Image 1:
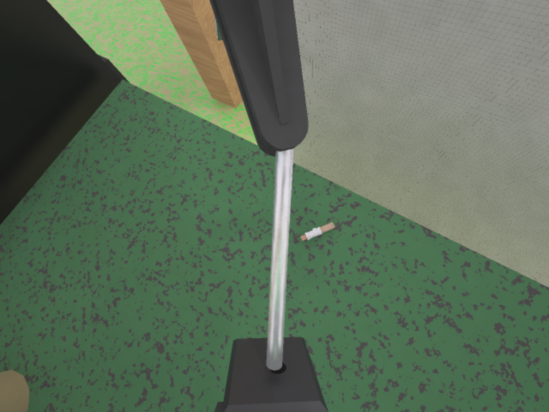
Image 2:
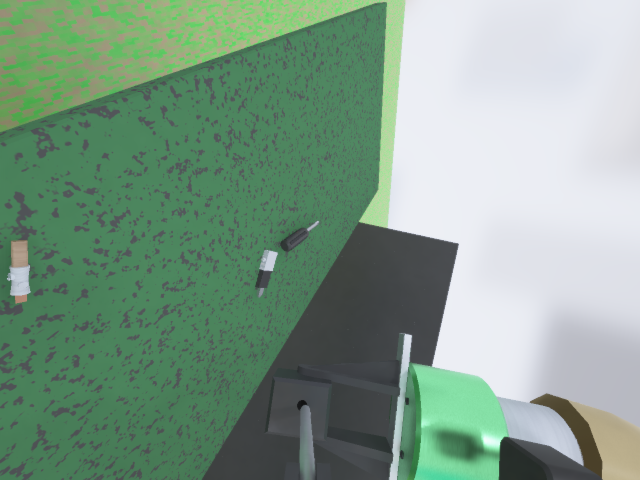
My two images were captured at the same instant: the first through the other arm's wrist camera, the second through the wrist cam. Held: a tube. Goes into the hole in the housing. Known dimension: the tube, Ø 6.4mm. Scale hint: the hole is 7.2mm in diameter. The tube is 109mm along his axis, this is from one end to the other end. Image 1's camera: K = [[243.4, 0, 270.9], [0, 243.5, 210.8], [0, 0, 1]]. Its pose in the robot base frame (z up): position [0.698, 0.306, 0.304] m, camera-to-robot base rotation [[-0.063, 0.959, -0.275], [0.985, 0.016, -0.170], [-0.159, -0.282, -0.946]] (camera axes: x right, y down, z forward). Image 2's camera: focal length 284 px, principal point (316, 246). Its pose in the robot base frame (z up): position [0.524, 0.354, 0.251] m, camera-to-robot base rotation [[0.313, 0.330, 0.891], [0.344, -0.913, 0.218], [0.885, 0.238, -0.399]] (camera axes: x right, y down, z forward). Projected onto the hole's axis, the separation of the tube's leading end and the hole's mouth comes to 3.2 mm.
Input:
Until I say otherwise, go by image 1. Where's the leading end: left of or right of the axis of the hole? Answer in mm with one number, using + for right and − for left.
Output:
-1.5
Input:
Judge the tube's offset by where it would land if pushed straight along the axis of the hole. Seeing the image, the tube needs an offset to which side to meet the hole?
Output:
The right
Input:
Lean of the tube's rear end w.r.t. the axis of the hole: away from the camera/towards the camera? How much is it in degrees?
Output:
1° towards
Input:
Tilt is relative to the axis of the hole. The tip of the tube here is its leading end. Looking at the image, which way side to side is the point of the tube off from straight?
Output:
Left
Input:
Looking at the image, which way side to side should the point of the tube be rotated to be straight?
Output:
Right
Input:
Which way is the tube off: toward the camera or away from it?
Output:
Toward the camera, 2.6 mm.
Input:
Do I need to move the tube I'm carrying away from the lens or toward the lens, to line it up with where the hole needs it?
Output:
I need to move it away from the lens.
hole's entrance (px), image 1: (277, 367)
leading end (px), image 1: (274, 364)
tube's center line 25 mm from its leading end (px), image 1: (277, 304)
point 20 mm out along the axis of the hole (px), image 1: (278, 320)
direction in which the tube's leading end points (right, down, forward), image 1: [-0.04, 0.99, 0.10]
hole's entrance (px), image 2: (302, 405)
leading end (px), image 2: (305, 410)
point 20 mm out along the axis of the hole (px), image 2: (301, 415)
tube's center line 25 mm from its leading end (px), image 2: (305, 422)
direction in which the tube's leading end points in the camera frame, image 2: [-0.05, 0.26, 0.96]
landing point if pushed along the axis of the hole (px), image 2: (305, 408)
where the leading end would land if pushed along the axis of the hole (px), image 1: (274, 371)
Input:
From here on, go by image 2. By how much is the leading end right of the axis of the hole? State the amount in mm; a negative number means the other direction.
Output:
2.4
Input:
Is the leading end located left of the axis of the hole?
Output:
no
